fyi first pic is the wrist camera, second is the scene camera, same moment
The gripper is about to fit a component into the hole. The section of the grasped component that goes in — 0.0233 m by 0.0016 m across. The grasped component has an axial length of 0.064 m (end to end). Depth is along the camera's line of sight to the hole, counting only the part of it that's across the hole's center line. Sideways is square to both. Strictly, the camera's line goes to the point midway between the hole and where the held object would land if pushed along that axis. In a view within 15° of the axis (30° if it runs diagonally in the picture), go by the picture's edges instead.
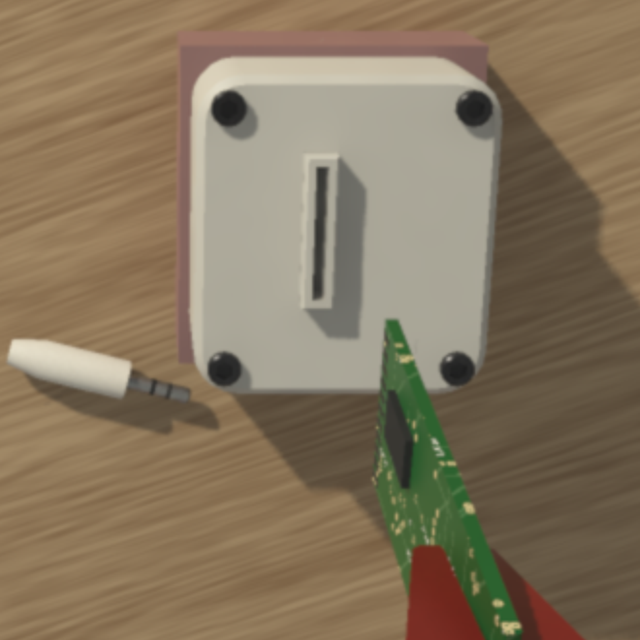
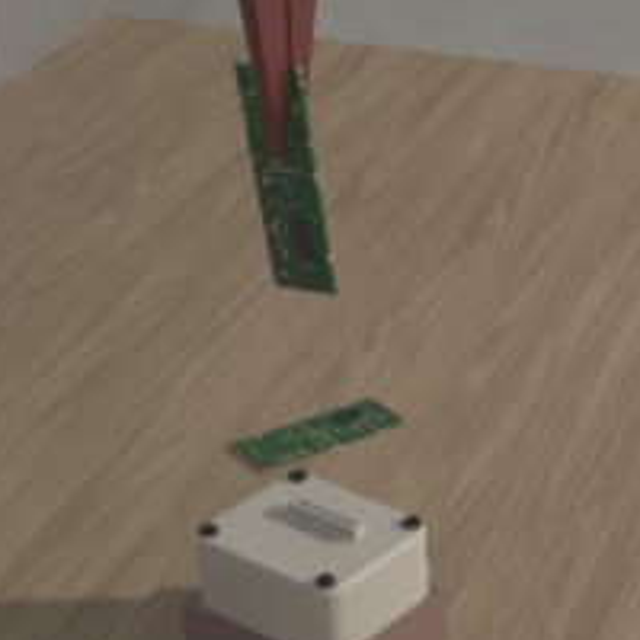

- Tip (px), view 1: (384, 400)
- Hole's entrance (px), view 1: (320, 234)
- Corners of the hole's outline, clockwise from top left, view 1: (316, 166), (329, 166), (324, 300), (311, 300)
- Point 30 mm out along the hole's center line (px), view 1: (342, 281)
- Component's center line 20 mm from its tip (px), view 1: (412, 481)
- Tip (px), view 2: (306, 290)
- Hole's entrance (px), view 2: (326, 512)
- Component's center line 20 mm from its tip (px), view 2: (294, 223)
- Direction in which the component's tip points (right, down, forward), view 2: [0.10, 0.83, 0.56]
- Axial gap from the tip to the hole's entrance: 73.6 mm
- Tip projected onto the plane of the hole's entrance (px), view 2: (317, 508)
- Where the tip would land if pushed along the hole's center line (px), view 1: (319, 255)
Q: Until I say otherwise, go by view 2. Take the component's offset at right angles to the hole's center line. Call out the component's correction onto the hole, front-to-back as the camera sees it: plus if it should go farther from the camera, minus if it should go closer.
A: -2.4 mm
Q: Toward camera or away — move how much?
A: 2.4 mm toward the camera.
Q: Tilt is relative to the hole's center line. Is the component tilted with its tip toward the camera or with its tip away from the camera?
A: It's tilted 5° with its tip toward the camera.
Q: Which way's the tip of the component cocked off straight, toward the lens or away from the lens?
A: Toward
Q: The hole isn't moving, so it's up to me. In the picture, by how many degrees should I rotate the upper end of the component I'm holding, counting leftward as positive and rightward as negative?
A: -7°
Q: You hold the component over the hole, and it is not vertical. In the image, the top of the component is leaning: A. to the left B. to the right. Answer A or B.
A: A
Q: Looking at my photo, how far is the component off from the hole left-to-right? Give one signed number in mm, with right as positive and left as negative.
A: -2.8 mm
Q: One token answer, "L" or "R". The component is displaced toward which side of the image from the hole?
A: L
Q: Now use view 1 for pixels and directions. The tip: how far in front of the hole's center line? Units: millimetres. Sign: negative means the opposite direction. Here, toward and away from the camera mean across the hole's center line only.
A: -3.4
